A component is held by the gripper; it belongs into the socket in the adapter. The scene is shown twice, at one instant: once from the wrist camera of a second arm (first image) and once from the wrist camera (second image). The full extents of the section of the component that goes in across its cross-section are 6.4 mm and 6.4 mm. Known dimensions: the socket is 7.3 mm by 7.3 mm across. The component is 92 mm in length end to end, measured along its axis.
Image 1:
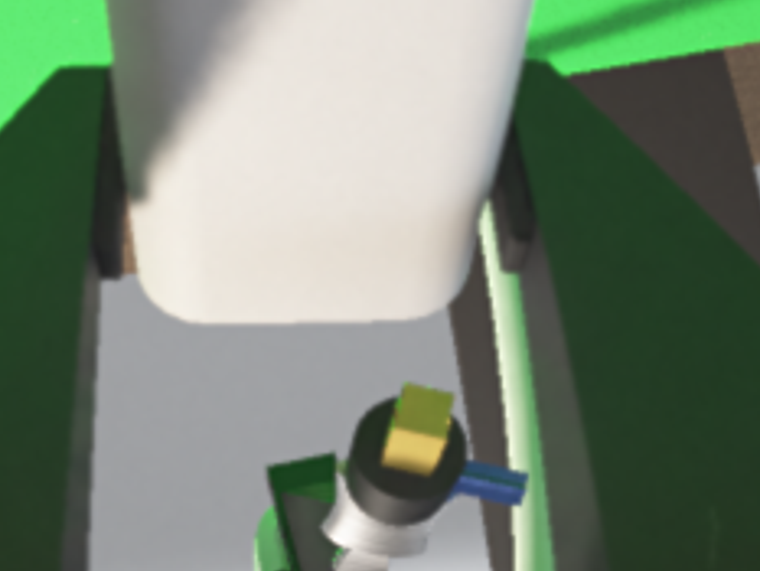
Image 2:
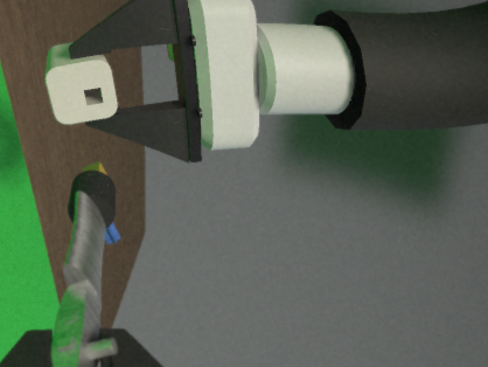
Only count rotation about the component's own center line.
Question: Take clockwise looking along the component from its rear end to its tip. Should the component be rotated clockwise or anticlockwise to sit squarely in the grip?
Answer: clockwise
